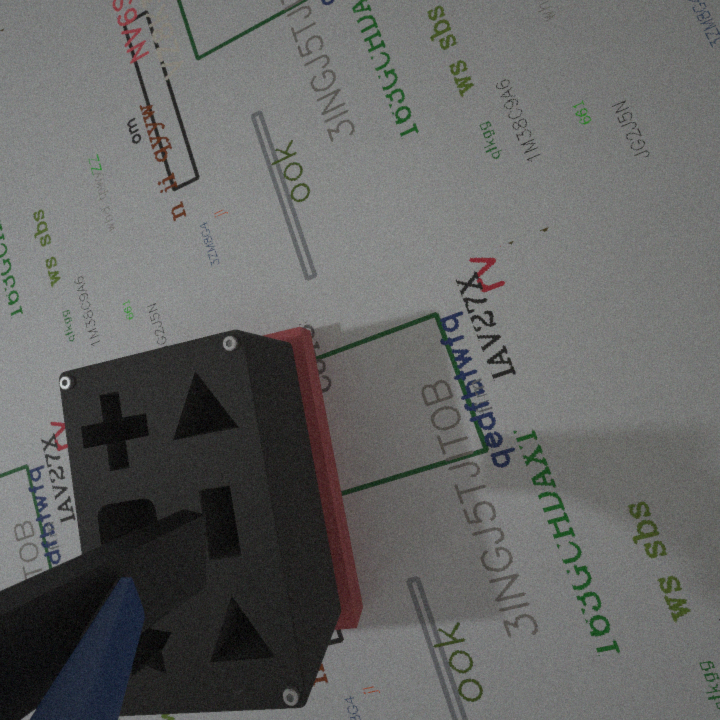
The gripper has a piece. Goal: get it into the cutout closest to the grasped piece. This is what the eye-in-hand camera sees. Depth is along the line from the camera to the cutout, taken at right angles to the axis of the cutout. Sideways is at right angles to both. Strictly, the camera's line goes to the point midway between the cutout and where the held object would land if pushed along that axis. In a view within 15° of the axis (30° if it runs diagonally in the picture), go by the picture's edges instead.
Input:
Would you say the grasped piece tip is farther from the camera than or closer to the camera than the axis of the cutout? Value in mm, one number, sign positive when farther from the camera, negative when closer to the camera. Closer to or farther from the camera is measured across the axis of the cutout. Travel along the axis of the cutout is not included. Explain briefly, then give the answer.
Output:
Leading end at (194, 547), cutout at (219, 522)
Gap along the axis ≈ 23.9 mm
Pushed straight in, it lands at (232, 519)
Its miss has a component of 12.6 px closer to the camera
Scale that way ≈ 2.33 px/mm
Offset = 12.6 / 2.33 = 5.4 mm
So: -5.4
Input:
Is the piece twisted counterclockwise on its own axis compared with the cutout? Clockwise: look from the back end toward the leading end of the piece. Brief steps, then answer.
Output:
Across its leading end, its midline runs from (194, 511) to (195, 582)
Matched to the cutout, that would run from (188, 511) to (200, 584)
So it's rolled about 12° clockwise
So: no
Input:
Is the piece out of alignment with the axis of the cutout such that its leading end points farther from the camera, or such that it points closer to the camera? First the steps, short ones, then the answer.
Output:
If it were straight, the piece would be seen about 40° from end-on
It's seen about 54° from end-on
Its back end leans 54 - 40 = 14° farther from the camera, so its leading end points closer to the camera
So: closer
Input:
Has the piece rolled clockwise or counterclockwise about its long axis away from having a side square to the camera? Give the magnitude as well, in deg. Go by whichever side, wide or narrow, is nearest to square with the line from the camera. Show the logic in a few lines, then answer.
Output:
Across its leading end, its midline runs from (194, 511) to (195, 582)
Square to the camera, that would run from (180, 513) to (209, 582)
So it's rolled about 32° clockwise
So: clockwise, 32°
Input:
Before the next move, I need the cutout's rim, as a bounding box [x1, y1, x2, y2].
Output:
[199, 485, 240, 559]
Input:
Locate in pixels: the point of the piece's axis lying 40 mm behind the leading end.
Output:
(52, 629)
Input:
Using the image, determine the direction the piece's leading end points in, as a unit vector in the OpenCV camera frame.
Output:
[0.42, -0.02, 0.91]
